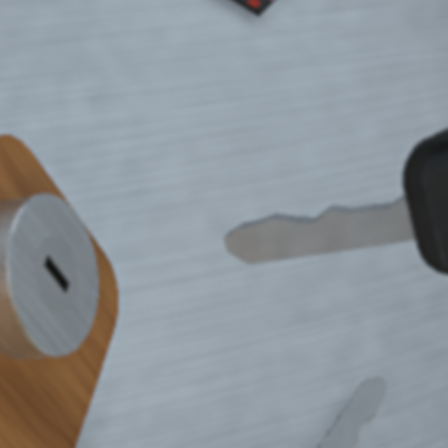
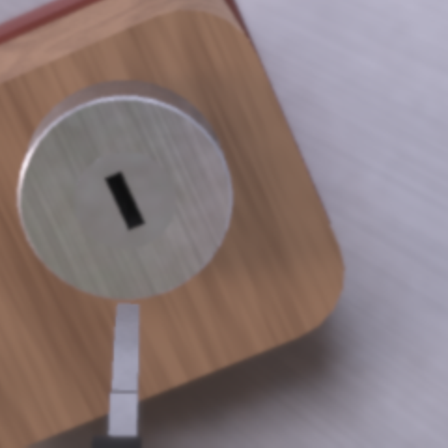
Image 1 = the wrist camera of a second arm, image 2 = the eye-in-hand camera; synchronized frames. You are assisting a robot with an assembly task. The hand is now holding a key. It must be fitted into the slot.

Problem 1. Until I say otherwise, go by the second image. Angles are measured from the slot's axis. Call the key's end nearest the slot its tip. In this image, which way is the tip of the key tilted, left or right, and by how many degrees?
Right, 2 degrees

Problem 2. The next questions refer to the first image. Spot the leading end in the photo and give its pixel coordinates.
(227, 242)

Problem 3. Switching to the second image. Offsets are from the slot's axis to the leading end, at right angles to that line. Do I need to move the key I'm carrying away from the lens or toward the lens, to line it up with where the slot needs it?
I need to move it away from the lens.

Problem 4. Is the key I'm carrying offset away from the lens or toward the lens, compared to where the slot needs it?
It's offset toward the lens.

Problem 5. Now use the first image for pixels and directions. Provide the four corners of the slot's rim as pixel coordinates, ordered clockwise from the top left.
(47, 254), (69, 283), (65, 294), (43, 265)

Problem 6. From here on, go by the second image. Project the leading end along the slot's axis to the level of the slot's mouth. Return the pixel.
(126, 193)

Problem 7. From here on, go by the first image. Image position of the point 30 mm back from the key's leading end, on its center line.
(406, 213)

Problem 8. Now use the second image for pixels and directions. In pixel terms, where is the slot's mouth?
(125, 200)

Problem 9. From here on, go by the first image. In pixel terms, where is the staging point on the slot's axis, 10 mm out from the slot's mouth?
(105, 267)

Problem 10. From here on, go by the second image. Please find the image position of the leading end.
(128, 314)

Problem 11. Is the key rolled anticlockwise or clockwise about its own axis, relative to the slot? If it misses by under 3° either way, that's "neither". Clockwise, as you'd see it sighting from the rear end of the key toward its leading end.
Clockwise

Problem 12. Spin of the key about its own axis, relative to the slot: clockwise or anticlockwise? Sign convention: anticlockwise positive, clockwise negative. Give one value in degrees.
-24

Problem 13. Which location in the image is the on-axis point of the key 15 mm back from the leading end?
(124, 402)

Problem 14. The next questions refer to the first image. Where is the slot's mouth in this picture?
(56, 274)

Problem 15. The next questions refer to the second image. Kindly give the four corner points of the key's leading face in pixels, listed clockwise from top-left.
(118, 303), (139, 303), (139, 325), (118, 324)

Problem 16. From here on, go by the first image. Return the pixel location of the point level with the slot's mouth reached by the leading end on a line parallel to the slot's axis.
(55, 268)

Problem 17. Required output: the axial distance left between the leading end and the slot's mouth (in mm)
33 mm
